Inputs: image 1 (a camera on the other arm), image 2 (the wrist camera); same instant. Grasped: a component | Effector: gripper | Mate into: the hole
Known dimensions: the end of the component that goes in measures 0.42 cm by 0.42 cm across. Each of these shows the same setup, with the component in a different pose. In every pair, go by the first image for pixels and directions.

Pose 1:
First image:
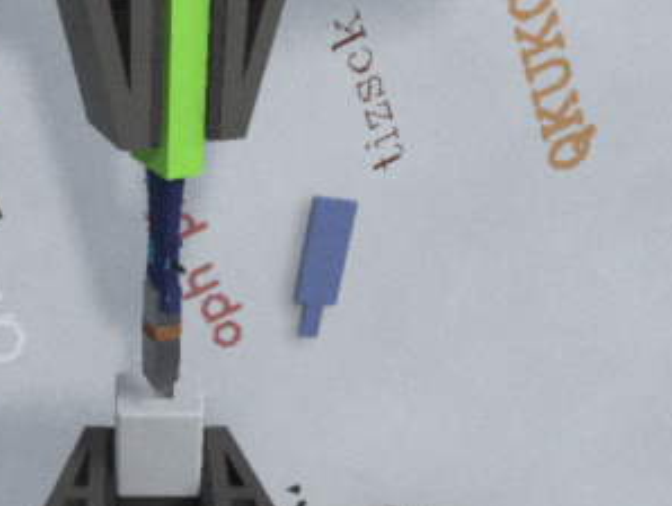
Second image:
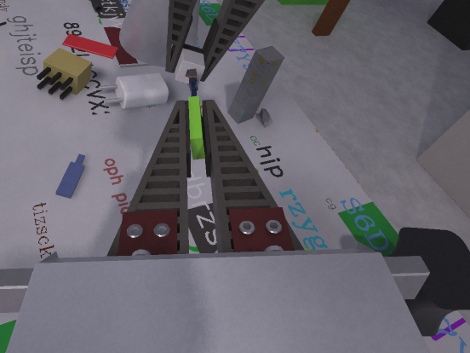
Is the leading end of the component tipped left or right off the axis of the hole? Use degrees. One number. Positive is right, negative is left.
0
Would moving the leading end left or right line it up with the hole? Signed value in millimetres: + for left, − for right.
0
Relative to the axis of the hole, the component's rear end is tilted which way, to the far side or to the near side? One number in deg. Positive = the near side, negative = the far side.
0
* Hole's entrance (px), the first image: [158, 391]

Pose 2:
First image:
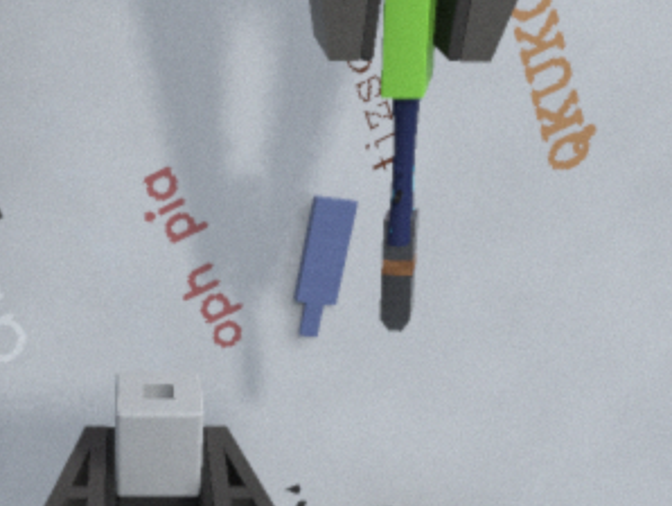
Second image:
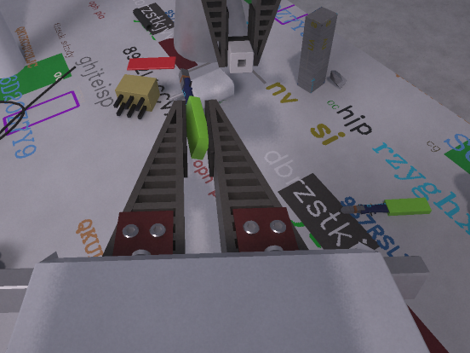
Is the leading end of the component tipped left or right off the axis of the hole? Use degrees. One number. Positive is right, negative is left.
+6
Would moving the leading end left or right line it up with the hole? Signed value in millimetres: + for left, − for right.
+35
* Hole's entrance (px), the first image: [158, 391]

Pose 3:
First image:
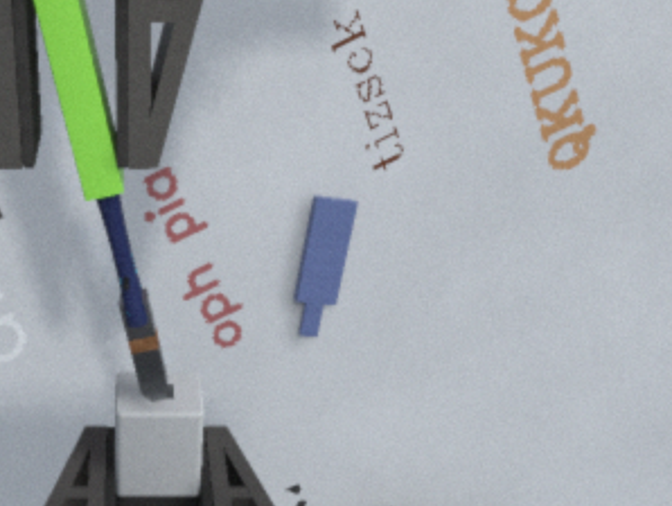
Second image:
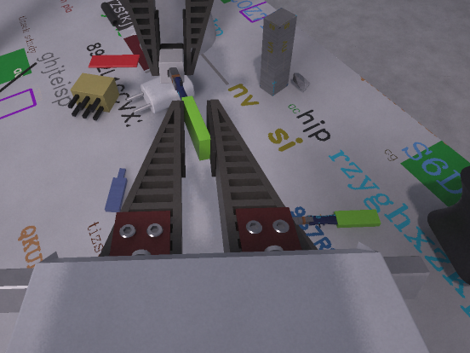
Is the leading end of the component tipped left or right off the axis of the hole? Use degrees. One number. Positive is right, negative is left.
+13
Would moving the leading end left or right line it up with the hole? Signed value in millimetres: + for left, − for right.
0
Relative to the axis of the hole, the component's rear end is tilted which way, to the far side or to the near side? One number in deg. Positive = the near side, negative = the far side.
0
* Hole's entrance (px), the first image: [158, 391]

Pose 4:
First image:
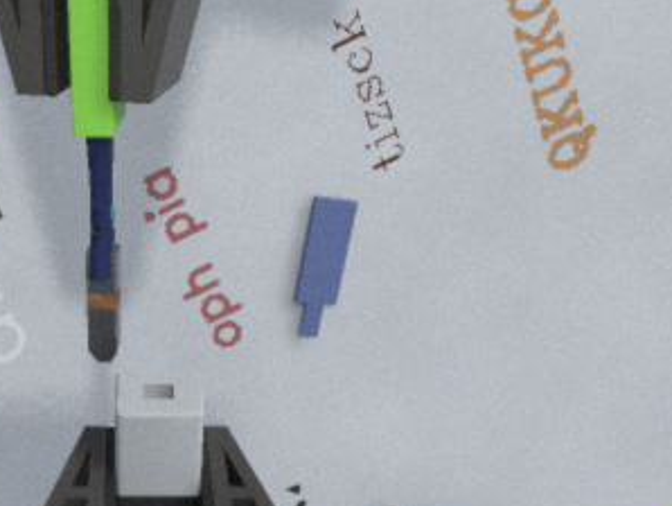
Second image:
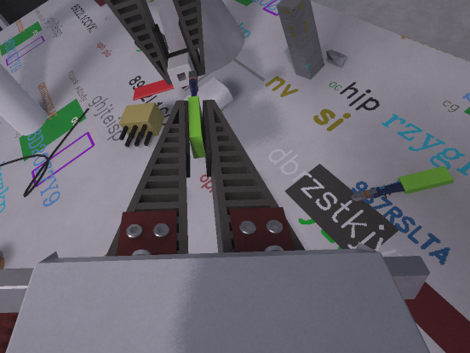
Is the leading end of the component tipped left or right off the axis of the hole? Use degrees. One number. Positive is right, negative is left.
0
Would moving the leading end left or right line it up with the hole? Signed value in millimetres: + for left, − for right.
-8
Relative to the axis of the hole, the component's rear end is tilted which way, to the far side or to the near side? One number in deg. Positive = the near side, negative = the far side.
0
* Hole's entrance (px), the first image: [158, 391]

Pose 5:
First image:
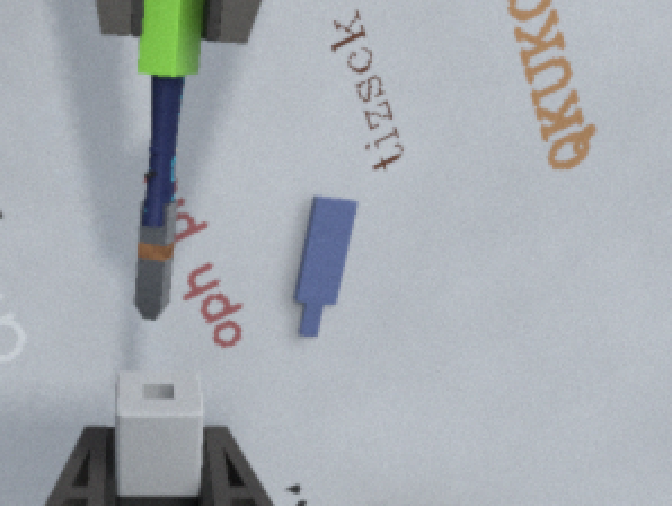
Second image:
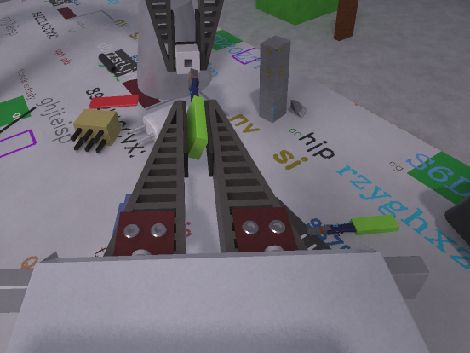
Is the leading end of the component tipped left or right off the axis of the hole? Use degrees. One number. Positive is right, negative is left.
-3
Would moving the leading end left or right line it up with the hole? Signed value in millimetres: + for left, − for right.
-1
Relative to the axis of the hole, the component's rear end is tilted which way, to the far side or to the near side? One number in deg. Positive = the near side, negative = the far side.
-10
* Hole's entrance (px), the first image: [158, 391]
